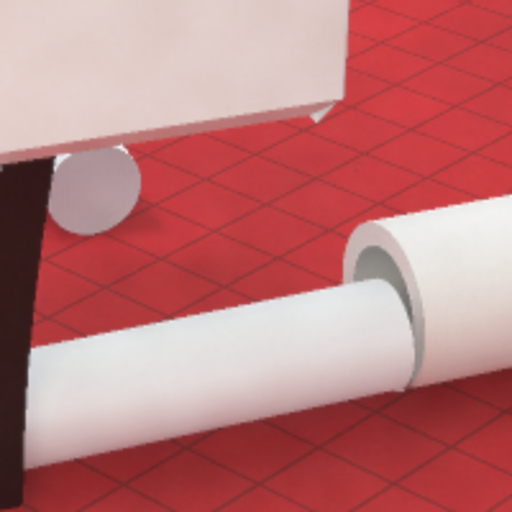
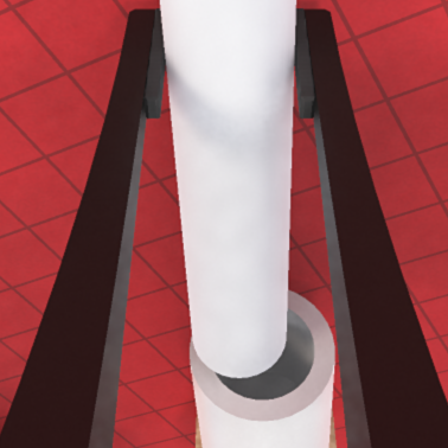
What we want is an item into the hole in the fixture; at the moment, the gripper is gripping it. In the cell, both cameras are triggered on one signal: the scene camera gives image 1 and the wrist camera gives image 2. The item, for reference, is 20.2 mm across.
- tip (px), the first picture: (387, 333)
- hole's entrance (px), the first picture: (382, 306)
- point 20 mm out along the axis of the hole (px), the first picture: (282, 326)
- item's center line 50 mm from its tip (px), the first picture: (128, 388)
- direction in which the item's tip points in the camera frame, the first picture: [0.95, -0.18, 0.25]
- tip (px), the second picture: (239, 333)
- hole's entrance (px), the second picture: (261, 348)
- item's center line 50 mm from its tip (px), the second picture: (234, 171)
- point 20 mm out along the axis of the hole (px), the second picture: (259, 293)
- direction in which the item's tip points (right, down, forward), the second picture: [0.03, 0.80, 0.60]
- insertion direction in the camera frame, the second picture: [0.05, 0.79, 0.61]
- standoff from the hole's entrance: 0.13 cm
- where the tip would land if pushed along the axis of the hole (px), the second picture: (239, 336)
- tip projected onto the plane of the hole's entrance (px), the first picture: (394, 332)
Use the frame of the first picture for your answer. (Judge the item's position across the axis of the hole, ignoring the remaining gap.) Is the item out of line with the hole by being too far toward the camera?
Yes
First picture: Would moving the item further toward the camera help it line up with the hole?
No
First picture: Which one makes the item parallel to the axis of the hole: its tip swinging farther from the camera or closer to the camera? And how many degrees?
farther, 2 degrees
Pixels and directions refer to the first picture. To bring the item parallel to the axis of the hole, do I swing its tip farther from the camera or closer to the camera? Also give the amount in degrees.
farther, 2 degrees
